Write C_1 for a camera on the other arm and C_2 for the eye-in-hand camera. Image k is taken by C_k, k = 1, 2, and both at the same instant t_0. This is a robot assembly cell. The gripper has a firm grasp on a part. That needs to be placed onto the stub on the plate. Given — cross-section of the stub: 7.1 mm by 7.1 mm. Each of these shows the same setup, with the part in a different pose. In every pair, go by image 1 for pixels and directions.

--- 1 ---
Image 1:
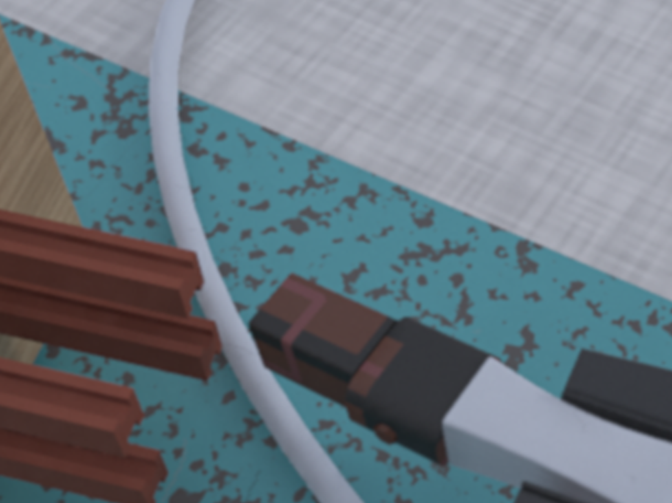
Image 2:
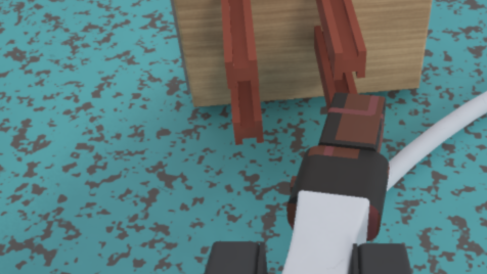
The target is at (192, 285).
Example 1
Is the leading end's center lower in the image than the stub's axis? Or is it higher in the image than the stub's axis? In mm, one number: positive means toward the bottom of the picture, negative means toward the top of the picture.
2.3
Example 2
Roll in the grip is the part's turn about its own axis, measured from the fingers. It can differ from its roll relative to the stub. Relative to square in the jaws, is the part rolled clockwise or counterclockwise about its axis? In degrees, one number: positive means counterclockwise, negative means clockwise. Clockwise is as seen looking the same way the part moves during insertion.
0
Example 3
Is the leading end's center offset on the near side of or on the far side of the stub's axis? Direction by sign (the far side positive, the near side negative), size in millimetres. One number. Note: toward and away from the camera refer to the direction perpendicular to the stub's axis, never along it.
3.6
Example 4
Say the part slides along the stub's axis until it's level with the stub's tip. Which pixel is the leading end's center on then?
(197, 302)
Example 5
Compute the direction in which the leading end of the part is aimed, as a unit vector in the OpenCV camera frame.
[-0.84, -0.42, 0.34]

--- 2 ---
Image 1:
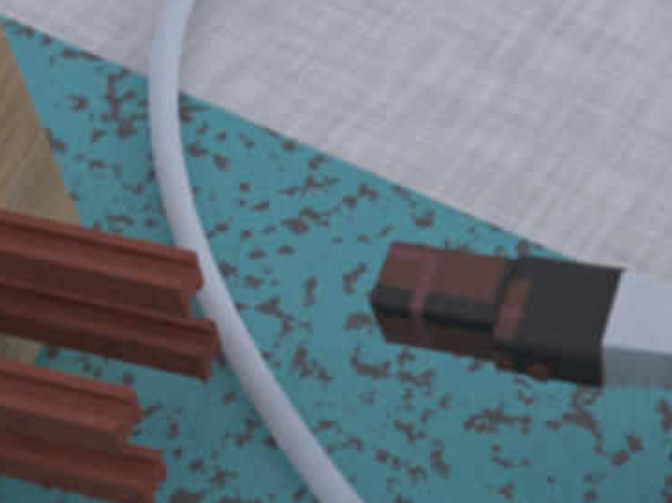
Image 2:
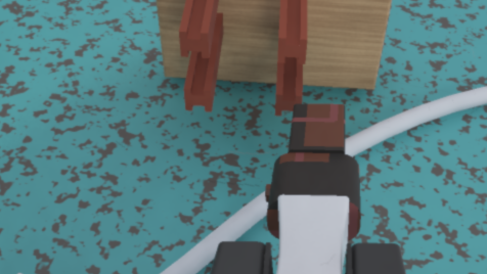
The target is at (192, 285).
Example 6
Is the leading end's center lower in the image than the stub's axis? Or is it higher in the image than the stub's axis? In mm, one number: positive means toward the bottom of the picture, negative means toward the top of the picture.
-5.2
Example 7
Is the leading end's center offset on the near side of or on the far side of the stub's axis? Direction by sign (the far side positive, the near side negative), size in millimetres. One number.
3.8
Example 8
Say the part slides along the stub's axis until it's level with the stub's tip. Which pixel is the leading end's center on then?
(207, 252)
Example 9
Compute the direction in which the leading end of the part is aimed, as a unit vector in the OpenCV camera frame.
[-0.94, -0.20, 0.28]

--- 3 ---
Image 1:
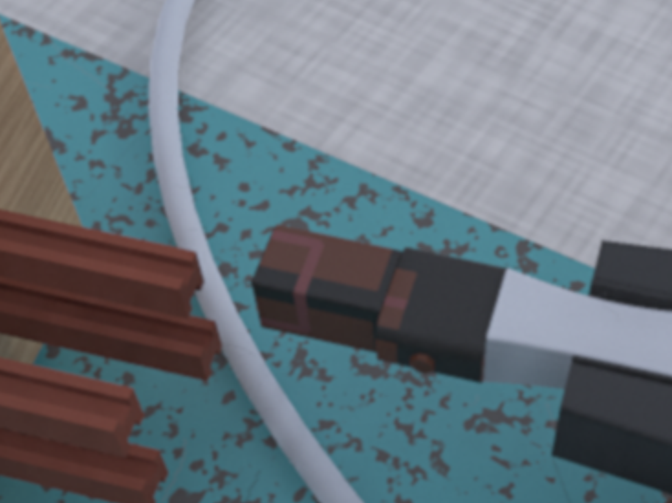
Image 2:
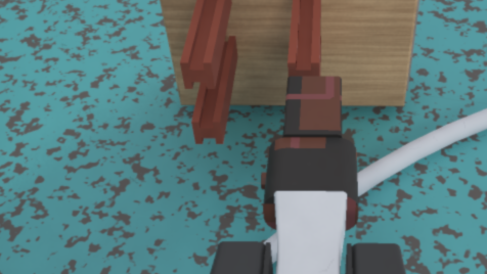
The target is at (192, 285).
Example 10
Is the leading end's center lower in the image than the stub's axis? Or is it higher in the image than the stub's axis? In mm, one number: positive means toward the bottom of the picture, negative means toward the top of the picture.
-3.6
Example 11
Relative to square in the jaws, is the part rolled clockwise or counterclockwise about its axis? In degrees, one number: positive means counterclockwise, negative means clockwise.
0
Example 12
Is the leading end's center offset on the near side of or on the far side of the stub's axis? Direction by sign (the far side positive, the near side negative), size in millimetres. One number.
-0.5
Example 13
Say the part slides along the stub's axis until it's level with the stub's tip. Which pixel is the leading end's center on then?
(195, 260)
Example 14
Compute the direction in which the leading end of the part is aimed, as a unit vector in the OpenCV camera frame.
[-0.97, -0.23, 0.11]

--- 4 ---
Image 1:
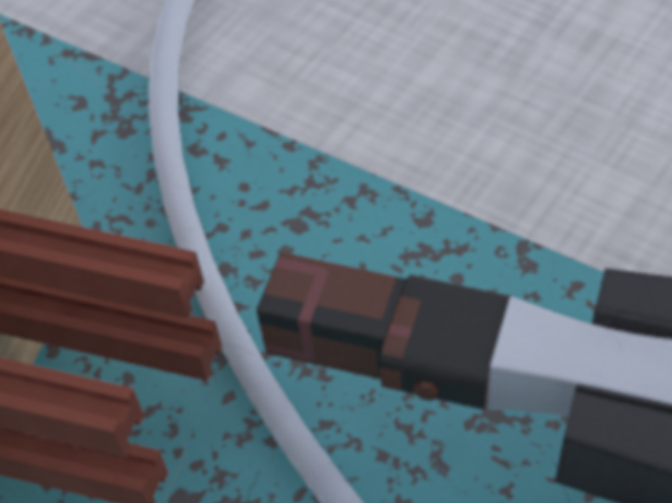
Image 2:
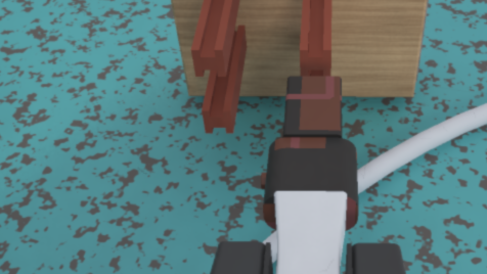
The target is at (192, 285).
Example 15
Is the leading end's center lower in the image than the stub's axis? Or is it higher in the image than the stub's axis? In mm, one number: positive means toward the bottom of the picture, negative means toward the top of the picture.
0.0
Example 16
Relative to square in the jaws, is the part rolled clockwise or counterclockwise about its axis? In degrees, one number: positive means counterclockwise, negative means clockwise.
0
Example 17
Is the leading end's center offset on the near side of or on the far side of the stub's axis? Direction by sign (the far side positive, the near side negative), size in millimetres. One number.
0.0
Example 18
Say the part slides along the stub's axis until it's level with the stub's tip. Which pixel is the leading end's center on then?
(192, 285)
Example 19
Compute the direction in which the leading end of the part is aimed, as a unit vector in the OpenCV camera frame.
[-0.97, -0.23, 0.11]
